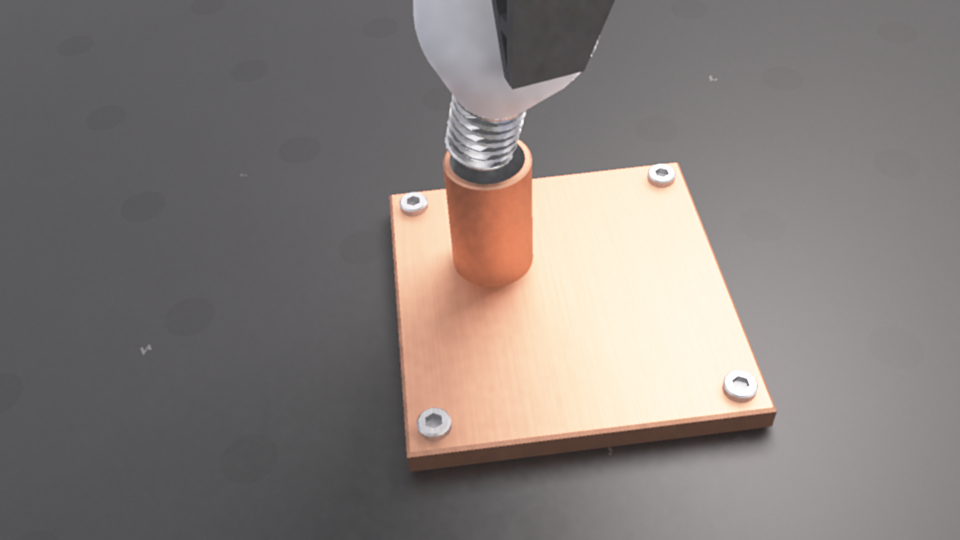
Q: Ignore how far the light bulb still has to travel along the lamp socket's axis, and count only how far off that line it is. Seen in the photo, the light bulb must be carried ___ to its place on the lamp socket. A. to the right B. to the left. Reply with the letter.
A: A
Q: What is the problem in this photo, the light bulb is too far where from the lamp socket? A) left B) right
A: A
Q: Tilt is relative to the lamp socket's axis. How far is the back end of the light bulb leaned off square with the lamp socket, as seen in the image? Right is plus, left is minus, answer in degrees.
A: 11°
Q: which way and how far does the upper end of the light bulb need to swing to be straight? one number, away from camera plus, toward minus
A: +6°
